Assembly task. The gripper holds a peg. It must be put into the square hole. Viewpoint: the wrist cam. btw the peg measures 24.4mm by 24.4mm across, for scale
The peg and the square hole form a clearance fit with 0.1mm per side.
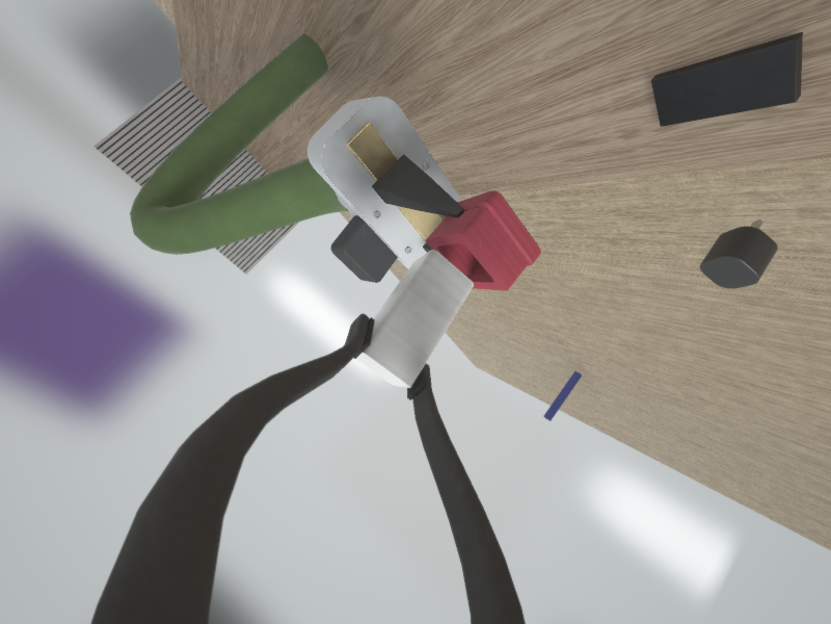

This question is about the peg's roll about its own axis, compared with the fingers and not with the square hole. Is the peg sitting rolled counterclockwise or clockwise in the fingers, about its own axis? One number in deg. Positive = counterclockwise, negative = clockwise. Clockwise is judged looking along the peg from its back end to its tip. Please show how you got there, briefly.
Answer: Across its tip, its midline runs from (421, 256) to (462, 290)
Square in the fingers, that would run from (422, 255) to (460, 291)
So it's rolled about 5° counterclockwise
Answer: 5

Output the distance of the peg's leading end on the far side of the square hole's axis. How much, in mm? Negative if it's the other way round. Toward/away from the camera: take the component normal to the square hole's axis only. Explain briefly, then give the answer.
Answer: Tip at (442, 273), square hole at (464, 264)
Gap along the axis ≈ 12.1 mm
Pushed straight in, it lands at (458, 254)
Its miss has a component of 3.1 px to the near side
Scale that way ≈ 0.86 px/mm
Offset = 3.1 / 0.86 = 3.6 mm
Answer: -3.6

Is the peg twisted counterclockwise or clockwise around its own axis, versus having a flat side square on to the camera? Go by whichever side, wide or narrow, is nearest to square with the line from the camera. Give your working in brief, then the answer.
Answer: Across its tip, its midline runs from (421, 256) to (462, 290)
Square to the camera, that would run from (419, 258) to (464, 288)
So it's rolled about 14° clockwise
Answer: Clockwise

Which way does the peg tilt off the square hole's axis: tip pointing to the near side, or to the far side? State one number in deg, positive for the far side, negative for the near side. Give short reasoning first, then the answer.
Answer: If it were straight, the peg would be seen about 71° from end-on
It's seen about 63° from end-on
Its back end leans 71 - 63 = 8° to the near side, so its tip points to the far side
Answer: 8

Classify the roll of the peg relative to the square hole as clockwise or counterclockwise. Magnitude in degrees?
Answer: Counterclockwise, 10°

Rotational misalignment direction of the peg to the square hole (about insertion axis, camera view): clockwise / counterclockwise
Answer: counterclockwise

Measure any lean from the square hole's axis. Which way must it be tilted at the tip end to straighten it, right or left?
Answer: right

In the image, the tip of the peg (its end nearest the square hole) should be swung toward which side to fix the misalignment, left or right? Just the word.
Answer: right
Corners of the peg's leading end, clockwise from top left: (411, 263), (433, 248), (476, 285), (449, 295)
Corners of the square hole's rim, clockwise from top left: (435, 246), (462, 242), (496, 282), (466, 281)
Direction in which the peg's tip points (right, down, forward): [0.52, -0.78, 0.34]
